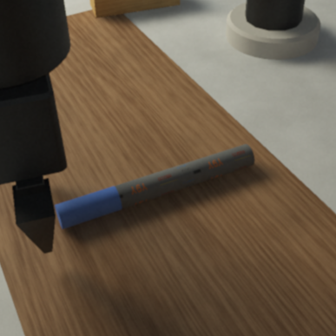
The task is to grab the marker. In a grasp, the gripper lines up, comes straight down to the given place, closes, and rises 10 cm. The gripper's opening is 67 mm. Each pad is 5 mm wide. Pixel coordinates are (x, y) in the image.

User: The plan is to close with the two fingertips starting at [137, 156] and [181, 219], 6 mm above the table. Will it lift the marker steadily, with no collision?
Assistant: Yes
